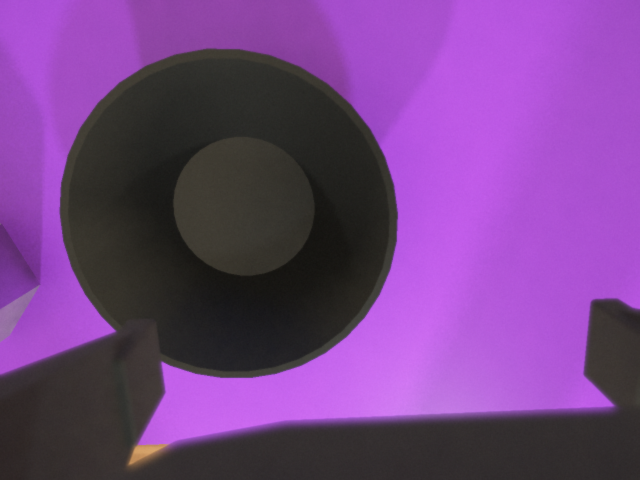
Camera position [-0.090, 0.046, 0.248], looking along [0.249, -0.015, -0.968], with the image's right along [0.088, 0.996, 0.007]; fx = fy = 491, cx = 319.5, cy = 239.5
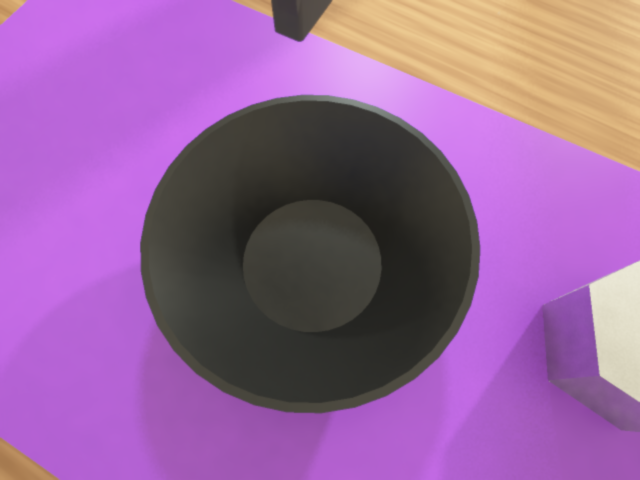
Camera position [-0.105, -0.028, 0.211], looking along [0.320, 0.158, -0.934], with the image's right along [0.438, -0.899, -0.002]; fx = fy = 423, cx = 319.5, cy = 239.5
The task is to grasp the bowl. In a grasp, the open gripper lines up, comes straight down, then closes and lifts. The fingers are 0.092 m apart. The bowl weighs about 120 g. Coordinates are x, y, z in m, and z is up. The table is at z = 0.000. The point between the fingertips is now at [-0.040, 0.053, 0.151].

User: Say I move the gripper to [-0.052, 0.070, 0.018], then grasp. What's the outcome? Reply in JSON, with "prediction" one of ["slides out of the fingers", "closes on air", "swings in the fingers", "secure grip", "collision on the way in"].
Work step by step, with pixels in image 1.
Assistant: Open fingertips: [277, 195] and [471, 186]
Their height above the table: 0.018 m
Way in: clear.
The fingers overlap it by 0.028 m from their tips.
Width at the pads: 0.026 m
Once gripped, the pads press on it about 20° from head-on.
Weight: about 120 g
Center of mass: [239, 214], 0.059 m horizontally from the middle of where it's gripped
That's more twist than the pads can resist.
Answer: {"prediction": "swings in the fingers"}

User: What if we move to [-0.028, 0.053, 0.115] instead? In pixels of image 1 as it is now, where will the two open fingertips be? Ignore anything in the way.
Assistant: [205, 334] and [518, 320]

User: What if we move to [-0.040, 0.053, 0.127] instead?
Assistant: [189, 312] and [536, 297]

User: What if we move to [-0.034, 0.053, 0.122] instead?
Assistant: [196, 324] and [528, 309]

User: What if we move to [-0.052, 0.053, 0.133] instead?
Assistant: [175, 277] and [549, 260]

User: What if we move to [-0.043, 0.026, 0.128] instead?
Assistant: [83, 311] and [433, 296]
